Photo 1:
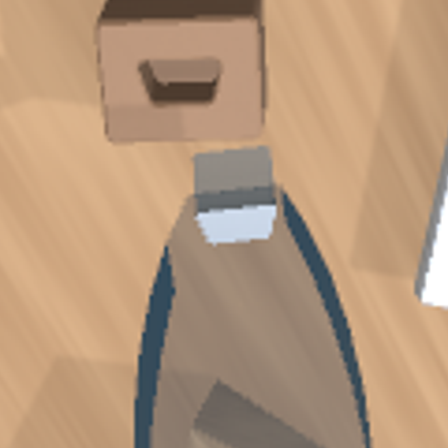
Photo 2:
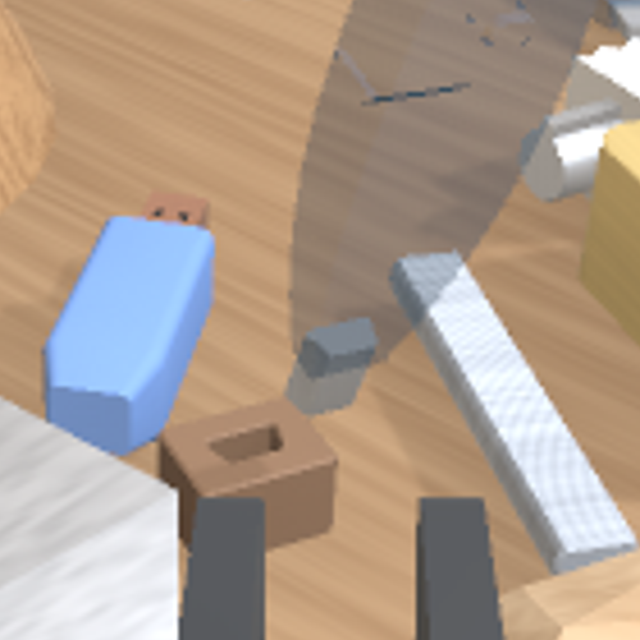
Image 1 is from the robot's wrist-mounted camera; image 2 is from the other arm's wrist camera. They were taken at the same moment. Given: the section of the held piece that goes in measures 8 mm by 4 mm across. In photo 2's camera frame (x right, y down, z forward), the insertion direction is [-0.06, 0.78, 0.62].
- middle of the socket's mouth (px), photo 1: (179, 82)
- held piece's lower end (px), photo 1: (233, 164)
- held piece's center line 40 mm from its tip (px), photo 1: (253, 436)
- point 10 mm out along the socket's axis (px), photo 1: (171, 114)
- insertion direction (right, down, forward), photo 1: [0.04, -0.57, 0.82]
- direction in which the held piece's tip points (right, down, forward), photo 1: [-0.06, -0.77, 0.64]
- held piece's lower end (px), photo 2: (321, 398)
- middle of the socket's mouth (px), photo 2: (247, 442)
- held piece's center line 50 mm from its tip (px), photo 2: (464, 34)
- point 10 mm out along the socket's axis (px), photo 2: (250, 370)
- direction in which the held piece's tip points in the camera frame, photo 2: [-0.26, 0.62, 0.74]
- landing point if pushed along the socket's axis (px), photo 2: (317, 460)
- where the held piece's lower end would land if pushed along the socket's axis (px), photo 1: (237, 135)
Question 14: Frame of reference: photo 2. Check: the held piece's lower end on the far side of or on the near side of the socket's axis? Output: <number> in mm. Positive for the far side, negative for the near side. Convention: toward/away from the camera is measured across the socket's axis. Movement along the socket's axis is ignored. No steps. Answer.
-2
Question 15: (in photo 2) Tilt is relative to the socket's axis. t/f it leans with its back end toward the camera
true
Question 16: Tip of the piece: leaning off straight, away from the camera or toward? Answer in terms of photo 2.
Away
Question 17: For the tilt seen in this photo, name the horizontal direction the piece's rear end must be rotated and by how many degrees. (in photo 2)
Left, 11.8°
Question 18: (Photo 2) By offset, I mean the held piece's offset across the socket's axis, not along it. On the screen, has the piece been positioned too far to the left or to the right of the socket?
It has been positioned too far to the right.
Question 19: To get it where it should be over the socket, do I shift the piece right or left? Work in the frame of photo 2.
left
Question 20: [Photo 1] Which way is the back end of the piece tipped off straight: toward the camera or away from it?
The back end is tipped away from the camera.
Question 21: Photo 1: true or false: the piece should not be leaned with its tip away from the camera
false
